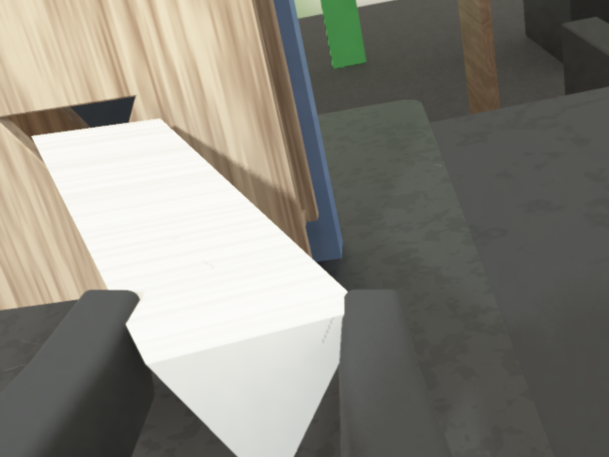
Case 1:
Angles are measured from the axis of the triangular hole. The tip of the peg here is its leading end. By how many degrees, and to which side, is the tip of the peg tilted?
27° to the left
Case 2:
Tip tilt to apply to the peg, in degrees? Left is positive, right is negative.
-27°
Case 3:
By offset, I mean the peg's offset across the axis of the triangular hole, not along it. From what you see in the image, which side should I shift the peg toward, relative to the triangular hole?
The left
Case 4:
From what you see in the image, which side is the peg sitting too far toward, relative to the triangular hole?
The right
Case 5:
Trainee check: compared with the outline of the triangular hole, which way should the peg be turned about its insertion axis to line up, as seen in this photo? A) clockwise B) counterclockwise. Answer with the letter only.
B
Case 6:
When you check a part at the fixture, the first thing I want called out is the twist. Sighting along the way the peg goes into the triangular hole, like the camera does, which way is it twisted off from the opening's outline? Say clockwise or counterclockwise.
clockwise
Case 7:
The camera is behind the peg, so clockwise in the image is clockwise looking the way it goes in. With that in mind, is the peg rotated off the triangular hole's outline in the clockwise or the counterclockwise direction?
It's rotated off in the clockwise direction.
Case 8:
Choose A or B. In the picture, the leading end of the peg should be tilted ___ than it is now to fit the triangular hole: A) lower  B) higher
B
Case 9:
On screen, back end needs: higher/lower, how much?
Lower, 4°
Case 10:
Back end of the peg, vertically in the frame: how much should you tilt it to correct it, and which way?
4°, down
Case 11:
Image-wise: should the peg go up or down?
Down
